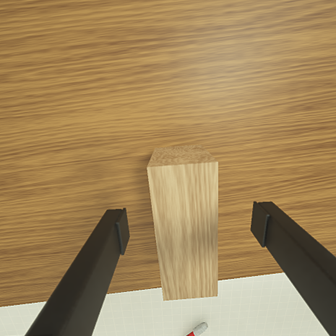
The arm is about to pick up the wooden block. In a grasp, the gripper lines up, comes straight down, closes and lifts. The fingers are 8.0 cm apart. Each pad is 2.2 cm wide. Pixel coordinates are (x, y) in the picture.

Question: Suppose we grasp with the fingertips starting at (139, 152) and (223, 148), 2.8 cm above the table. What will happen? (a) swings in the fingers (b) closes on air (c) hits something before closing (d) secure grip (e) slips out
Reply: d
